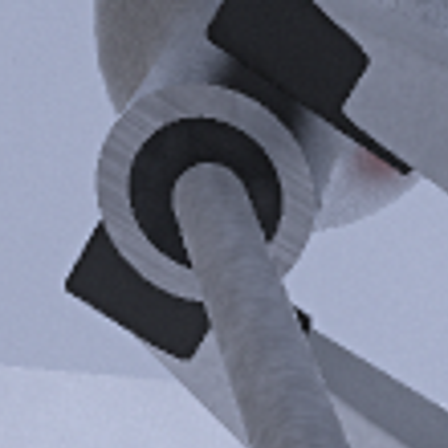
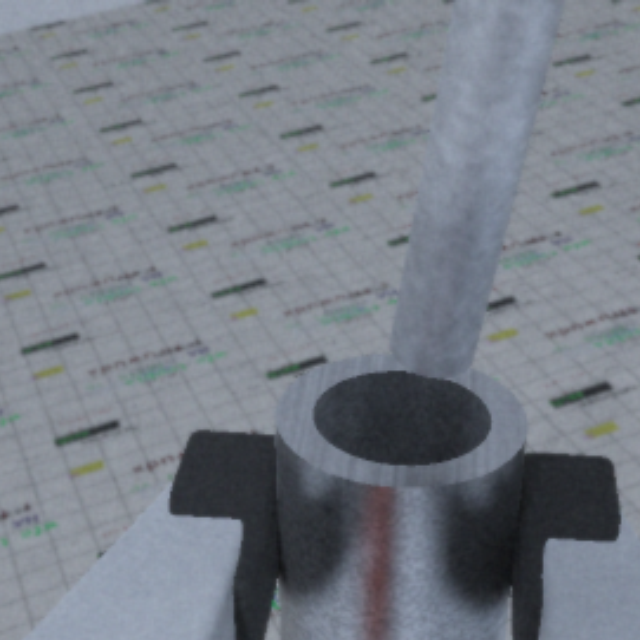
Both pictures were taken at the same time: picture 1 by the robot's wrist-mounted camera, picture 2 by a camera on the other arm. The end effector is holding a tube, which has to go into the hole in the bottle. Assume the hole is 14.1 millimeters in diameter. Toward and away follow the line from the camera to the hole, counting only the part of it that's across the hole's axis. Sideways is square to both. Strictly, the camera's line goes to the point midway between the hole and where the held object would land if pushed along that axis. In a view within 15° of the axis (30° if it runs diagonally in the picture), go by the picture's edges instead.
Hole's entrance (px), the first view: (205, 195)
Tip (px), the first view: (209, 200)
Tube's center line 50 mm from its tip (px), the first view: (287, 411)
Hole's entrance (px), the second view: (402, 416)
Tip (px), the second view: (432, 348)
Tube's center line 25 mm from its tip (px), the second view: (498, 50)
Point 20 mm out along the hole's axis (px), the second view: (413, 172)
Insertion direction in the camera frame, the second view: [-0.09, 0.79, 0.60]
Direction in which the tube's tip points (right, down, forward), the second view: [-0.21, 0.63, 0.75]
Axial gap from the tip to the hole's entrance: 6.4 mm
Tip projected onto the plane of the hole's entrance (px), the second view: (428, 420)
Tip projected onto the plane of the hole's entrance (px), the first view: (220, 180)
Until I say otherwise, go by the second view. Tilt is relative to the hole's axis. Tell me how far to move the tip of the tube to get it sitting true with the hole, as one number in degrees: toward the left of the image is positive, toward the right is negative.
-7°
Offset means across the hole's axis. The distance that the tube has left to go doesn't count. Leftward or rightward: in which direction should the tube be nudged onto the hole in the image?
Leftward
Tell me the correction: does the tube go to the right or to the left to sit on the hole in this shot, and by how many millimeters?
To the left, 2.0 millimeters
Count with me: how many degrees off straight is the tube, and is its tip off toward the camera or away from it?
13 degrees, away from the camera.
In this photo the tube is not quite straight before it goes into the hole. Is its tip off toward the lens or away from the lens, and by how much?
Away from the lens, 13°
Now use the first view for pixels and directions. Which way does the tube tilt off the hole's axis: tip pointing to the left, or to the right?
Left
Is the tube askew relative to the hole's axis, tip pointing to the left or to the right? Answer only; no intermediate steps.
Left
